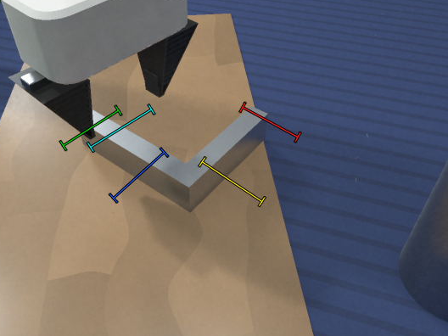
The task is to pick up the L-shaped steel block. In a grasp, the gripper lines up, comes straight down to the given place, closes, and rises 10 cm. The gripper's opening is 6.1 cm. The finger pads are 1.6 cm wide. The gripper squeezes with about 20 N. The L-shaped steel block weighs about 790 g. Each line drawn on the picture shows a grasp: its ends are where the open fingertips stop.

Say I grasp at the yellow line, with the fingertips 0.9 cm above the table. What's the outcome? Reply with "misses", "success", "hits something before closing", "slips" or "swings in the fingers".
success
